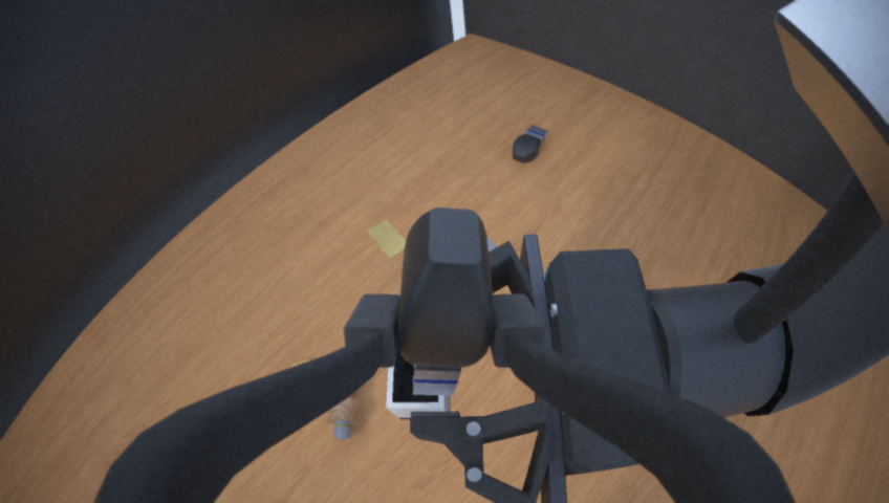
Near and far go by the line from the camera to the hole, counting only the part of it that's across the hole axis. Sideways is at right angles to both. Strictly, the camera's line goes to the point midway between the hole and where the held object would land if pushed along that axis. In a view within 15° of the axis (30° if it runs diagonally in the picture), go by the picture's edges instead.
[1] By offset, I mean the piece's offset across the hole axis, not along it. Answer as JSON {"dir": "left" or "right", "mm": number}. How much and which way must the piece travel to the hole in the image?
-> {"dir": "left", "mm": 5.5}
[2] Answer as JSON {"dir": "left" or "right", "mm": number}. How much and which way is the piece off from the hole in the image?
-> {"dir": "right", "mm": 5.5}
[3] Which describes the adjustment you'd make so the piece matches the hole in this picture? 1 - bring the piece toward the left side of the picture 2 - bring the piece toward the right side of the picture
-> 1
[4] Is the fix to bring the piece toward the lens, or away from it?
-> Away from the lens, 2.8 mm.
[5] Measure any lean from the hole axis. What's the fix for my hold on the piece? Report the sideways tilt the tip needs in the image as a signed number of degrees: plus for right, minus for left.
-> 12.4°
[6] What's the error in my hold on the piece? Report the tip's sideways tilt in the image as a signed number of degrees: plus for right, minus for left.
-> -12.4°
